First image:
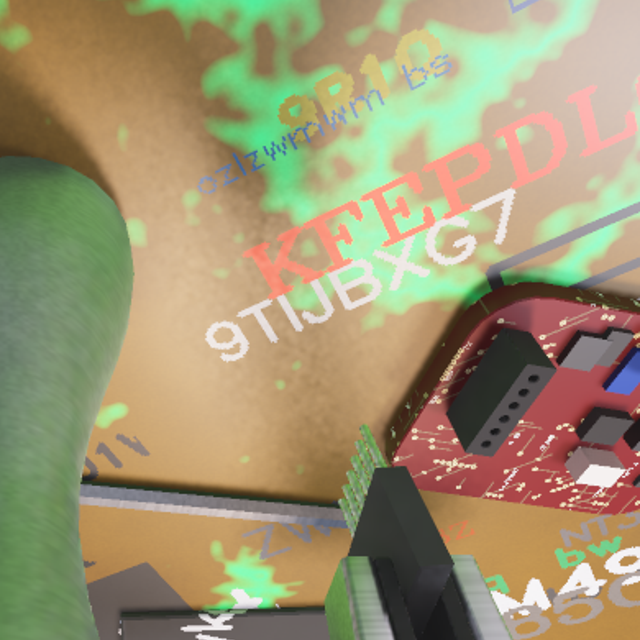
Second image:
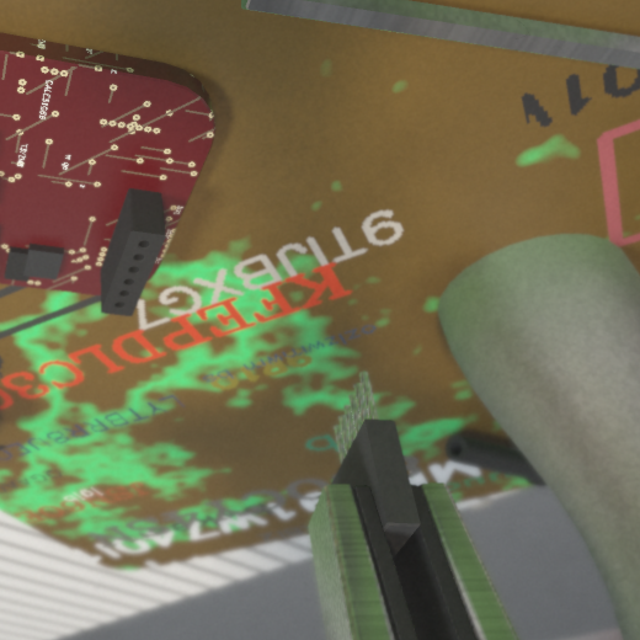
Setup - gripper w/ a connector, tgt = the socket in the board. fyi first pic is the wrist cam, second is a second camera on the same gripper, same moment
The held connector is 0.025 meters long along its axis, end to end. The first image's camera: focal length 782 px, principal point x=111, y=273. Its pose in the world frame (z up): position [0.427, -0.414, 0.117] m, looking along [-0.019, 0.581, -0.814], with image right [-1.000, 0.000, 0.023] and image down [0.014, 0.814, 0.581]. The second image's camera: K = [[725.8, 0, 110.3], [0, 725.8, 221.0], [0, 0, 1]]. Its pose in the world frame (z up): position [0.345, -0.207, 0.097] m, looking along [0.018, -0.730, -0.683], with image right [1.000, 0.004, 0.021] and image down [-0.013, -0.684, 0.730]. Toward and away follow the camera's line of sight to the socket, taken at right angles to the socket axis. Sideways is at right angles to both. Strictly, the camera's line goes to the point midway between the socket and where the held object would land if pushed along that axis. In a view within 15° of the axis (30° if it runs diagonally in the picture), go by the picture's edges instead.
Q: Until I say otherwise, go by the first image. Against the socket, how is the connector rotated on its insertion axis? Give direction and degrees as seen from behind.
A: Anticlockwise 12°
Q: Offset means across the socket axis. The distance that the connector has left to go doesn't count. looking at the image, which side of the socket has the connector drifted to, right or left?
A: left
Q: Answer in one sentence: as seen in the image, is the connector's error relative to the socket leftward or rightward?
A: Its error is leftward.
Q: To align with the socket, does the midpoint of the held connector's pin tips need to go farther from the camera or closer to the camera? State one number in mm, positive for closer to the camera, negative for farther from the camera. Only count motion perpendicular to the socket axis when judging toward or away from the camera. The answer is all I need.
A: -26.7
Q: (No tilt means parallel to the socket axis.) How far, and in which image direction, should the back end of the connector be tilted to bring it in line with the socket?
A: 3° to the left
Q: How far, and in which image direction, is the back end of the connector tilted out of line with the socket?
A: 3° to the right
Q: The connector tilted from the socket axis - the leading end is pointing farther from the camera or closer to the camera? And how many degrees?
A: 3 degrees closer
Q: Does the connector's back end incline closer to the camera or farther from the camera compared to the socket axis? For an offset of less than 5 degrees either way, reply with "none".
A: none
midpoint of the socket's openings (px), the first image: x=509, y=412
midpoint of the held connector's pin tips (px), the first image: x=352, y=465
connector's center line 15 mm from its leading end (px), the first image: x=388, y=548
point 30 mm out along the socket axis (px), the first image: x=593, y=553
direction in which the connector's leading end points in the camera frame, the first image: [-0.09, -0.59, 0.80]
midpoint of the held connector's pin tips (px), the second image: x=350, y=401
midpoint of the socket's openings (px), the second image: x=131, y=276
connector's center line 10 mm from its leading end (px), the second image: x=361, y=456
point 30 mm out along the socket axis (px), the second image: x=139, y=432
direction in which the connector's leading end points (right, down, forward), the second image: [0.04, -0.72, 0.69]
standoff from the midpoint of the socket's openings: 20.1 mm
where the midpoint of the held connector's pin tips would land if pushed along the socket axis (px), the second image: x=323, y=306
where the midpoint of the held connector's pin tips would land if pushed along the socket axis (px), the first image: x=321, y=377
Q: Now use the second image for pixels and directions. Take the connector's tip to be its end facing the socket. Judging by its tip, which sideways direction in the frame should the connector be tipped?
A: Left
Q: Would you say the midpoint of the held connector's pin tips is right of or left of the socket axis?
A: right
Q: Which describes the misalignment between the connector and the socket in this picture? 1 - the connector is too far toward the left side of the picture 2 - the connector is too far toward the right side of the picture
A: 2
